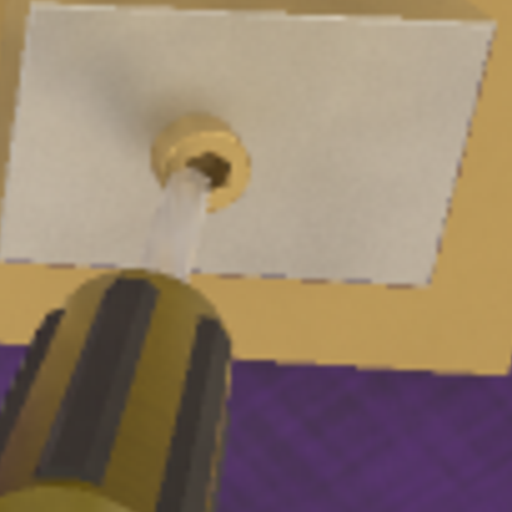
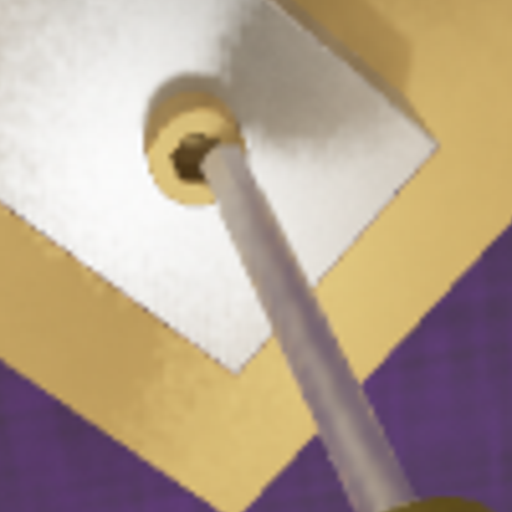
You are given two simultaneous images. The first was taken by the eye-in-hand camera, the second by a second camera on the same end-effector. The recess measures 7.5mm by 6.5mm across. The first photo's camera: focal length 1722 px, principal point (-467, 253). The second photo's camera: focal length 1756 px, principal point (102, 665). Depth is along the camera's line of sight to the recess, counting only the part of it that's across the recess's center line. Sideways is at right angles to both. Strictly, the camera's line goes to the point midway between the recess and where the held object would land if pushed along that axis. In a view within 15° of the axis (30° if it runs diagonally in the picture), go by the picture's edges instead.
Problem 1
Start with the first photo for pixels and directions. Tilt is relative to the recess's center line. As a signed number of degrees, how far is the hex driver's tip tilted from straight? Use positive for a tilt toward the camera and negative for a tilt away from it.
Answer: -15°
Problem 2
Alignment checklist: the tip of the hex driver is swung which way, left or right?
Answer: right
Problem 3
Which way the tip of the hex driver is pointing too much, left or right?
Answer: It points too much to the right.
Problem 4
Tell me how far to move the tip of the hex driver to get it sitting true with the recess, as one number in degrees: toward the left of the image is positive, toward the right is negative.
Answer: 10°
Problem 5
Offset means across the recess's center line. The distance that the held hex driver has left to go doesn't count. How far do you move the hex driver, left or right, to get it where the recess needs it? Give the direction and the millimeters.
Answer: 3.3 mm right
